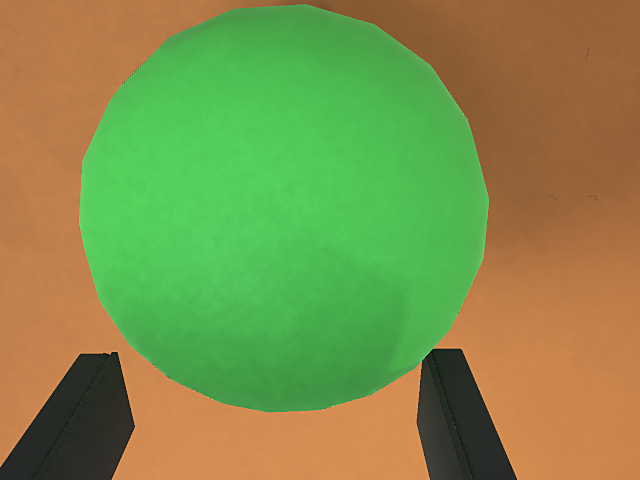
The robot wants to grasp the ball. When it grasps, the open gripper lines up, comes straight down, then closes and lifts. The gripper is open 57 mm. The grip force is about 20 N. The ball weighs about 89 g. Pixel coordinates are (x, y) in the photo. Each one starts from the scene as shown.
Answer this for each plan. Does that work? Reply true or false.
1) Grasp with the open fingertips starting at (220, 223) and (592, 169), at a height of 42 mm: false
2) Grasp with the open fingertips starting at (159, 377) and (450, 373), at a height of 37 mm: false
